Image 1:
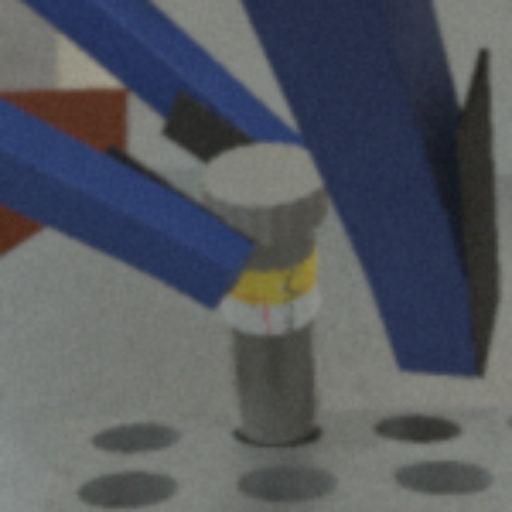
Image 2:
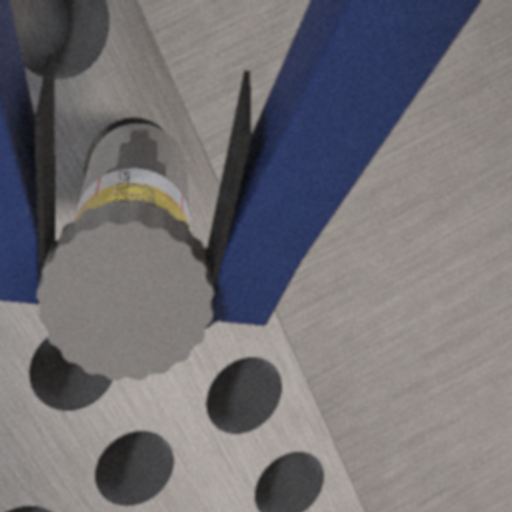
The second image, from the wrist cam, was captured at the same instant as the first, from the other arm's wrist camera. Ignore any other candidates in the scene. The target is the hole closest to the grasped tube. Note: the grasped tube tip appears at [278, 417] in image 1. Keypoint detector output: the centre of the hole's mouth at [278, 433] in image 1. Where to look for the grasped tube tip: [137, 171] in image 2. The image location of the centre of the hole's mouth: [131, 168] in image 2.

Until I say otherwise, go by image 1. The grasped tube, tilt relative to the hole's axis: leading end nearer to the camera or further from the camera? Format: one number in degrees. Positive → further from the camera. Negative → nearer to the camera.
24
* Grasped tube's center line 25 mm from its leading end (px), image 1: [272, 331]
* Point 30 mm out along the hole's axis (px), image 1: [277, 307]
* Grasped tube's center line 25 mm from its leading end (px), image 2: [133, 212]
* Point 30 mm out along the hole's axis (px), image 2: [188, 194]
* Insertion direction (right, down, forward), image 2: [-0.30, -0.37, 0.88]
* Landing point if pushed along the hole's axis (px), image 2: [131, 168]
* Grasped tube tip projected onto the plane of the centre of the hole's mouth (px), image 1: [278, 433]
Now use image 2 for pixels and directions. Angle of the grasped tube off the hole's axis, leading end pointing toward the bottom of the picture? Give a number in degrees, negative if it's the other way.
-16
